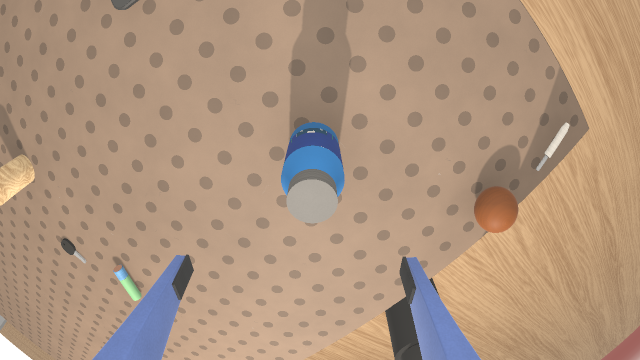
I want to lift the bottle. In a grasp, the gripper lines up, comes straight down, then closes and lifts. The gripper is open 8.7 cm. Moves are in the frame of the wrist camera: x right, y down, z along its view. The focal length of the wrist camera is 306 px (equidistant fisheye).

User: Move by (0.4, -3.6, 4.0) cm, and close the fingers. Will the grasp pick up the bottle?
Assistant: No.

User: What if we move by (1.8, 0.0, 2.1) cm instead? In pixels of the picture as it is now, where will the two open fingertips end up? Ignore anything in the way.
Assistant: (244, 253) and (425, 250)

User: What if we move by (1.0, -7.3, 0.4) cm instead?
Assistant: (217, 90) and (420, 89)
